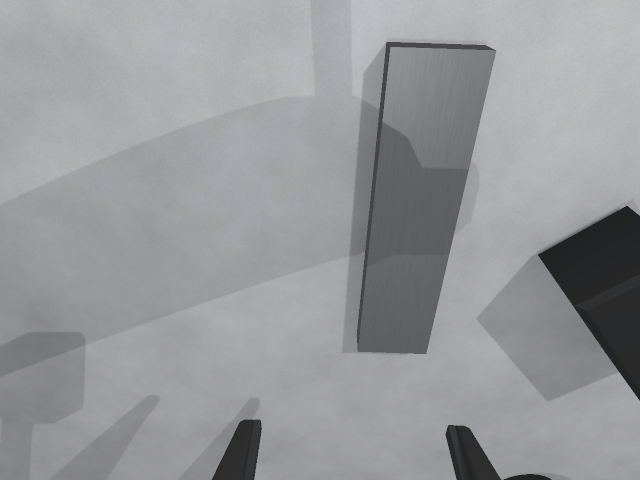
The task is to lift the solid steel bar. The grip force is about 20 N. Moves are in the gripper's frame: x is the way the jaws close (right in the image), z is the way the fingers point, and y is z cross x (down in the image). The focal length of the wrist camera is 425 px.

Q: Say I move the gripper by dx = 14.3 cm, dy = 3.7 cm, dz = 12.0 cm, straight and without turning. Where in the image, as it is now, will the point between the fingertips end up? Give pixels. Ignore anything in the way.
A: (587, 284)

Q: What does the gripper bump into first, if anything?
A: The mallet

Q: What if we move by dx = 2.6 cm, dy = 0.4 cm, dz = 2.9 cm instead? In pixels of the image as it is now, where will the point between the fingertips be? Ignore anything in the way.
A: (421, 361)

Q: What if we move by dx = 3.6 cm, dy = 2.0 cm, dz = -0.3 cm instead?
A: (462, 476)
